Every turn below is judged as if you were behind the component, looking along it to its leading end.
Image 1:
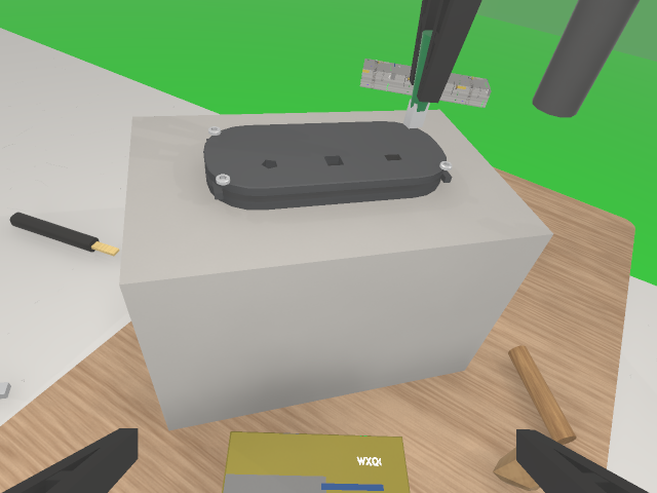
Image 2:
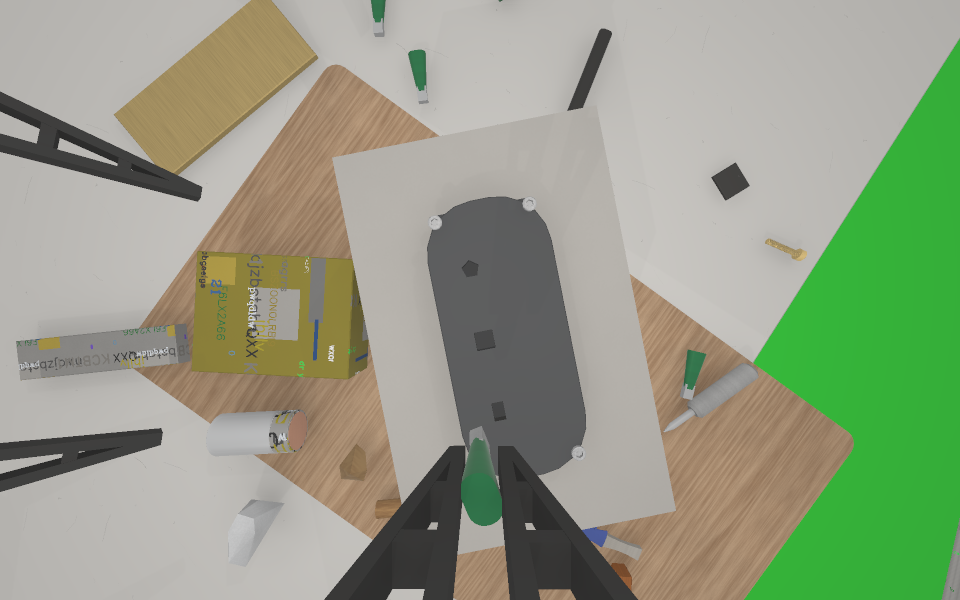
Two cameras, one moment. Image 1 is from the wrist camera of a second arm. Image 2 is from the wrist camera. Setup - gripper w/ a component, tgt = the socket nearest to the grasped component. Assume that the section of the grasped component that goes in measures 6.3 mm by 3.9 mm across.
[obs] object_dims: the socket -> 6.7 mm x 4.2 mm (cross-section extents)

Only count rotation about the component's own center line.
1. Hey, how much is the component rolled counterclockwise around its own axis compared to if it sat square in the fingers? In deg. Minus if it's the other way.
22

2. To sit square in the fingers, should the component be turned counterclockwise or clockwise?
Clockwise

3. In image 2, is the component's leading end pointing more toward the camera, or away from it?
Away
